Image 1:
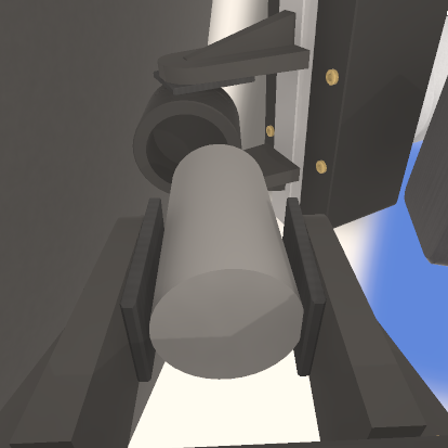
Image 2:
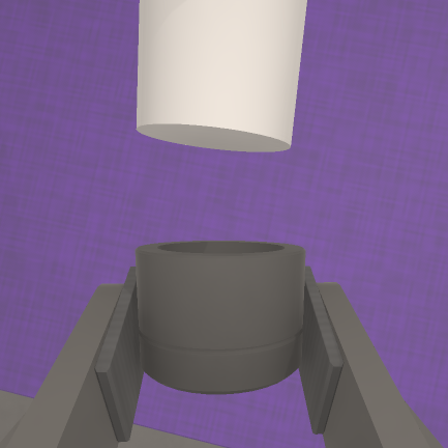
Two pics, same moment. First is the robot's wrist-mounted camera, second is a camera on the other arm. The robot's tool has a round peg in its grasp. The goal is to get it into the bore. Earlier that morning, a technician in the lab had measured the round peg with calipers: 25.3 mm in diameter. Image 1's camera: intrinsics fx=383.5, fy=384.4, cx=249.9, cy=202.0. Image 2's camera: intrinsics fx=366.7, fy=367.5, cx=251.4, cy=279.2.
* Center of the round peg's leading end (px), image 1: [218, 187]
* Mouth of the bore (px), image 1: [188, 153]
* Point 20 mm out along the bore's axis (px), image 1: [182, 188]
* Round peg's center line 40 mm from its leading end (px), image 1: [225, 289]
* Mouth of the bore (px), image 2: [221, 246]
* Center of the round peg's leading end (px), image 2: [215, 140]
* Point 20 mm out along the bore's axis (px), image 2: [221, 142]
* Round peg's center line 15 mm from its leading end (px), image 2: [222, 40]
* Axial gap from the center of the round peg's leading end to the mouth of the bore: 19 mm
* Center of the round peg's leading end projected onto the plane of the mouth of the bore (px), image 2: [216, 251]
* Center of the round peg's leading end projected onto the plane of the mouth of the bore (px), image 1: [219, 155]
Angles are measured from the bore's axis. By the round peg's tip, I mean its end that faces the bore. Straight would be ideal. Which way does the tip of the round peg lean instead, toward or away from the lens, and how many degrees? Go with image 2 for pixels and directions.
Away from the lens, 3°
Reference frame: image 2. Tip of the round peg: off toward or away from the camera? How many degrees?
Away, 3°
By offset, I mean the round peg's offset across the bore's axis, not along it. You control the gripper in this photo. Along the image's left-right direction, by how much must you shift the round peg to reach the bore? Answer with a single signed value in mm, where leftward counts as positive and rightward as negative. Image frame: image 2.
-1 mm
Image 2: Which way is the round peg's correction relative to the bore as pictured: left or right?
Right
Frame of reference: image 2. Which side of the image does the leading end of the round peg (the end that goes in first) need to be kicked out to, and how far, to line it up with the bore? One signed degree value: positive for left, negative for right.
-5°
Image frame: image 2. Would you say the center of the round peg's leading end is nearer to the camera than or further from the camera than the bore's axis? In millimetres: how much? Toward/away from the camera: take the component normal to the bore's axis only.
Nearer, 10 mm
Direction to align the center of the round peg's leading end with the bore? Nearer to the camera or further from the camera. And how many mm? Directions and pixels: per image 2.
Further, 10 mm
